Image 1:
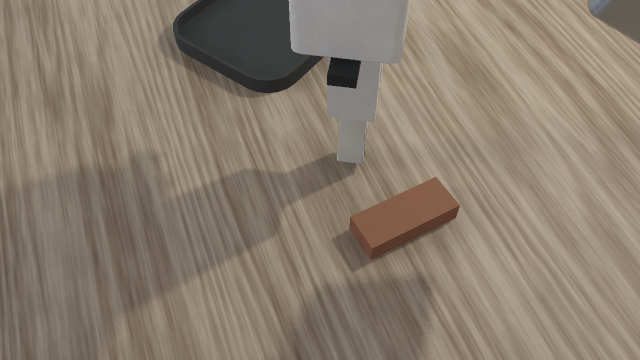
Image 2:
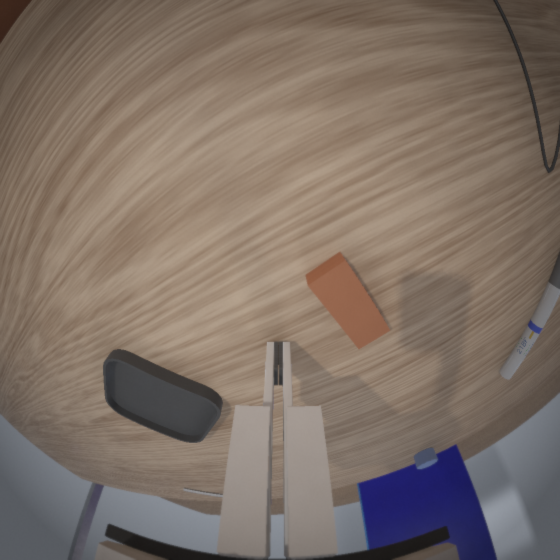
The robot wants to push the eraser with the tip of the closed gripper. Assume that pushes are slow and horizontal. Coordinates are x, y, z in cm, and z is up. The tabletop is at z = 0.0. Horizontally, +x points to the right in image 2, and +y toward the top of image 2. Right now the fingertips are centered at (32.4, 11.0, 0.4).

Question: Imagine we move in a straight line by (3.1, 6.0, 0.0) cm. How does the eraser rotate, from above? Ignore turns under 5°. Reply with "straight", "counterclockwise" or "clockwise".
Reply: clockwise

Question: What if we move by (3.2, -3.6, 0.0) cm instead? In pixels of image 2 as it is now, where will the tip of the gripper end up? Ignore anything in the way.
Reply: (326, 386)

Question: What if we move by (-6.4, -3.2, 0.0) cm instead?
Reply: (185, 379)

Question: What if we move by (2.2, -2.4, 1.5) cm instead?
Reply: (315, 394)
